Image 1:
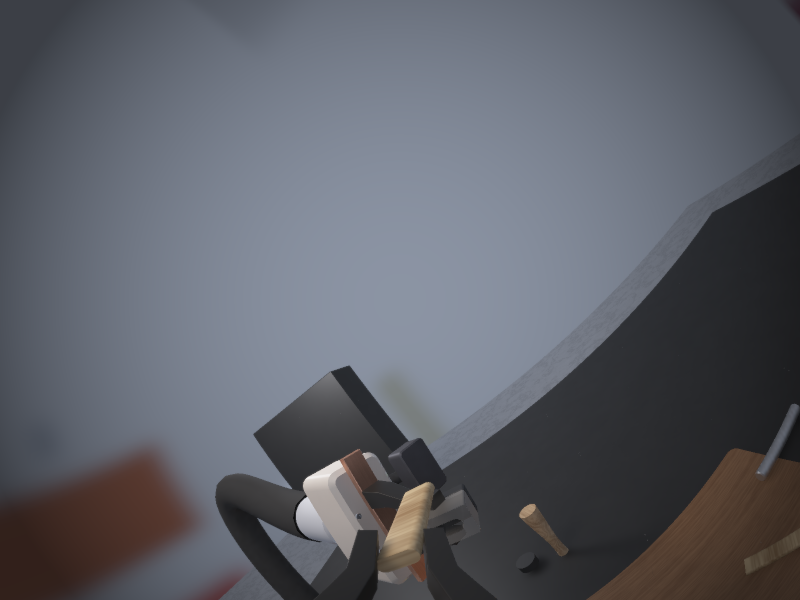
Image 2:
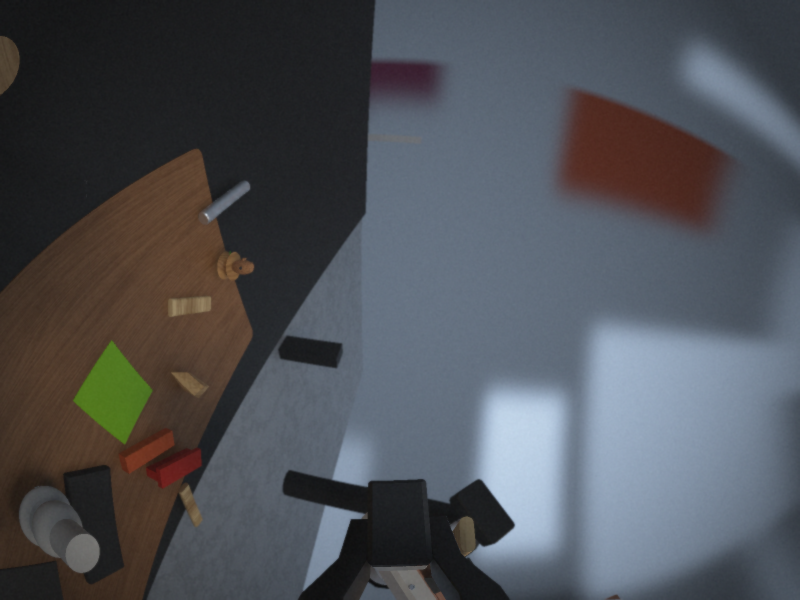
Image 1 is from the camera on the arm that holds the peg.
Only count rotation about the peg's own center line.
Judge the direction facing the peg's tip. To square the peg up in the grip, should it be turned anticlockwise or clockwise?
Anticlockwise
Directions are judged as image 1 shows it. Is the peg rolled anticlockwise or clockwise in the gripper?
Anticlockwise
